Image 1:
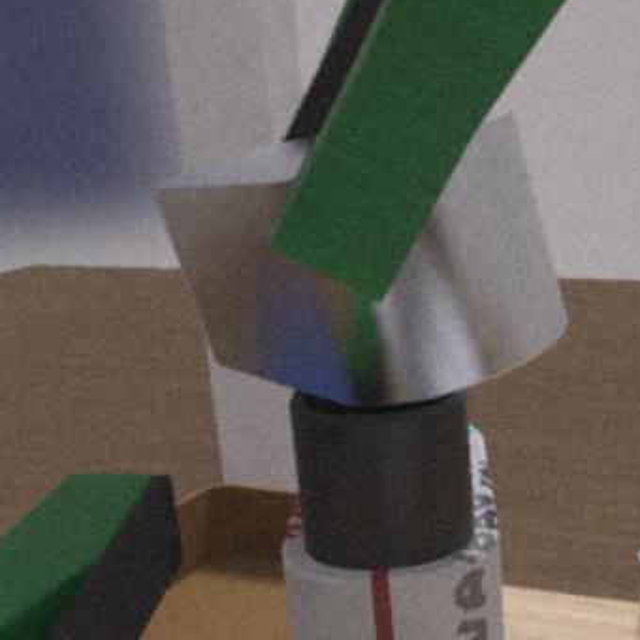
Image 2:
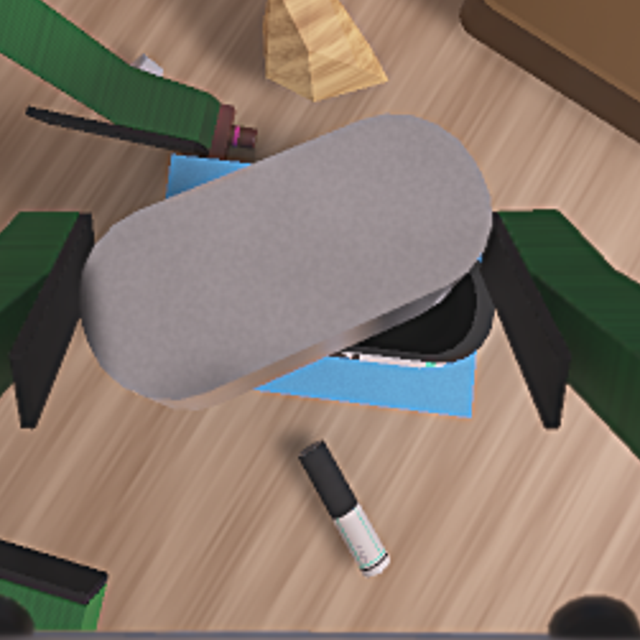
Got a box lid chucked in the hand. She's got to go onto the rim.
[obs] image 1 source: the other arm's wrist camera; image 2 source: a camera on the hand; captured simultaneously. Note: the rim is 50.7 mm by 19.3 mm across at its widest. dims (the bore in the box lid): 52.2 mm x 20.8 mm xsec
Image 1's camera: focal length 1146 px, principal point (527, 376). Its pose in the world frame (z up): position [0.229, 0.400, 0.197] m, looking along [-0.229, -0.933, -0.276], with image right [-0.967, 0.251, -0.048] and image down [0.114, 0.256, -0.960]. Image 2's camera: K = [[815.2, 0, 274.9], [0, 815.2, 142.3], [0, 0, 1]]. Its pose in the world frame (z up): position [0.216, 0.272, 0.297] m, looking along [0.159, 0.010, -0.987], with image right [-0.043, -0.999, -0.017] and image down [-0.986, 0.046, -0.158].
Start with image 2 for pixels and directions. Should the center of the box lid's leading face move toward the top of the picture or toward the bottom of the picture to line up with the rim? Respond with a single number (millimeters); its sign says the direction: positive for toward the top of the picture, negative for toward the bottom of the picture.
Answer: -1.3
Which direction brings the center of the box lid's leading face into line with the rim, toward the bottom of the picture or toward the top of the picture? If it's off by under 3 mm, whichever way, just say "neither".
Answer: neither
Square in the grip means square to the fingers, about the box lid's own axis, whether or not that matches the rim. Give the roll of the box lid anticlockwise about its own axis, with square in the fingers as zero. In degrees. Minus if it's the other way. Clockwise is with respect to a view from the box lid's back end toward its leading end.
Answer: +23
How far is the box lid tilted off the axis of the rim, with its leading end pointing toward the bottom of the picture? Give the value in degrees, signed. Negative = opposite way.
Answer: +12
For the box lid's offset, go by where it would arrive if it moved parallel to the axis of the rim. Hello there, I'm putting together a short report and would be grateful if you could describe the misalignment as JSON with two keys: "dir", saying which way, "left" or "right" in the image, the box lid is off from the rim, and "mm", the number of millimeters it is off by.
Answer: {"dir": "left", "mm": 8.4}
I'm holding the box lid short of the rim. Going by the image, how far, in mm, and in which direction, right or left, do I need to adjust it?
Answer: 8.4 mm, right
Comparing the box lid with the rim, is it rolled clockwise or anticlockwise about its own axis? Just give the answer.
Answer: anticlockwise
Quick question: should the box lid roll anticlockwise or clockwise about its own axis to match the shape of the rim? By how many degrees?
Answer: clockwise, 30°
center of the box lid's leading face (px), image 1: (375, 341)
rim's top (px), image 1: (383, 359)
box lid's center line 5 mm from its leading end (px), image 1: (362, 301)
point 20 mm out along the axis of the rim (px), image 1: (369, 196)
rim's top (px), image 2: (340, 290)
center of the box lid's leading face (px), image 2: (288, 282)
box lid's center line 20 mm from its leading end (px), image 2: (288, 252)
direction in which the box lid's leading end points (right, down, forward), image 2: [0.02, 0.36, 0.93]
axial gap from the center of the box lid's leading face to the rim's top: 4.4 mm
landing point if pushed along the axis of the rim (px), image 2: (288, 282)
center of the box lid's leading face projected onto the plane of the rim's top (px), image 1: (378, 378)
